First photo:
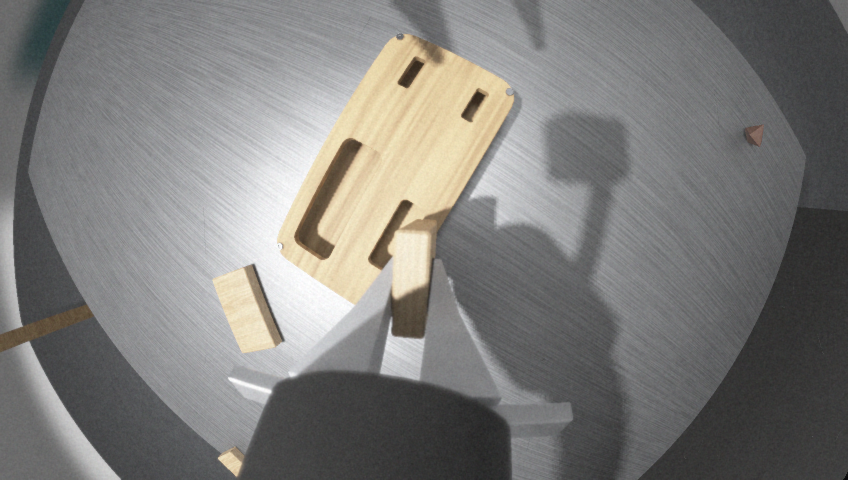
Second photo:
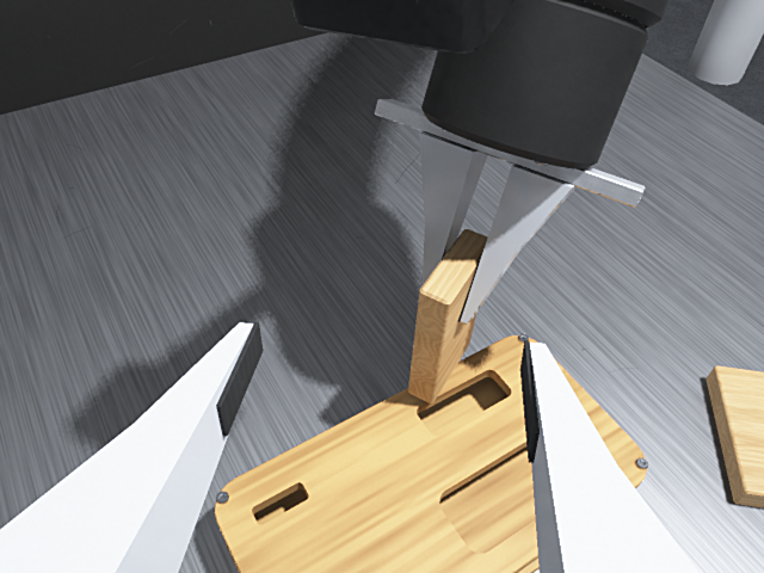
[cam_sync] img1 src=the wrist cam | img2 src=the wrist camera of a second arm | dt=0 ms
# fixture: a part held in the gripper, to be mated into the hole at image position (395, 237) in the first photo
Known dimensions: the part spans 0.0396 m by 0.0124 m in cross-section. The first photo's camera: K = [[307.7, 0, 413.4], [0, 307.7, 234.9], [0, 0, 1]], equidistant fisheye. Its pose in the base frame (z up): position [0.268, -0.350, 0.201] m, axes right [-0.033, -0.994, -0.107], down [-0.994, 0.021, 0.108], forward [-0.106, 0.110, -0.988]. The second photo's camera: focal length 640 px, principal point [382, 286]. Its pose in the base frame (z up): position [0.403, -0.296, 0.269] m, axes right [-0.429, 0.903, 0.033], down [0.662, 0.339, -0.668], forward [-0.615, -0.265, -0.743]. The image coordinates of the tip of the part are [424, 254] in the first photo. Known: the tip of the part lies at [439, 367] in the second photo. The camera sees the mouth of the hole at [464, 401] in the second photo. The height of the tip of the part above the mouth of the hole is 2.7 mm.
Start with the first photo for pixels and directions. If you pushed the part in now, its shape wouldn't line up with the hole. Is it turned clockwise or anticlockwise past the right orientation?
It's turned anticlockwise past it.

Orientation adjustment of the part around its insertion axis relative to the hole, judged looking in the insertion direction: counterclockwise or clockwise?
clockwise

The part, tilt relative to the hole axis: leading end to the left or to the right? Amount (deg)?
0°

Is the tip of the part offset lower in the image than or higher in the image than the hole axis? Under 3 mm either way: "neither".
lower

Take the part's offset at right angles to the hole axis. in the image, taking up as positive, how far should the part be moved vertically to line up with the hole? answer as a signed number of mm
+9.5 mm
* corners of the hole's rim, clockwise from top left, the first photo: [403, 197], [427, 211], [389, 275], [365, 261]
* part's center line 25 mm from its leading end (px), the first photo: [420, 263]
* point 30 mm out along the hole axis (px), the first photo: [385, 244]
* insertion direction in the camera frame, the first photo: [0.11, -0.11, 0.99]
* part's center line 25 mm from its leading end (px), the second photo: [445, 332]
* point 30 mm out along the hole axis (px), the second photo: [474, 361]
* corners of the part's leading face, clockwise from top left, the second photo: [447, 334], [467, 343], [431, 403], [409, 392]
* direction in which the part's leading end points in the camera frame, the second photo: [-0.03, 0.67, 0.74]
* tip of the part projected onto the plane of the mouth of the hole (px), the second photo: [439, 370]
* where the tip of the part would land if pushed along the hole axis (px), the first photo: [424, 253]
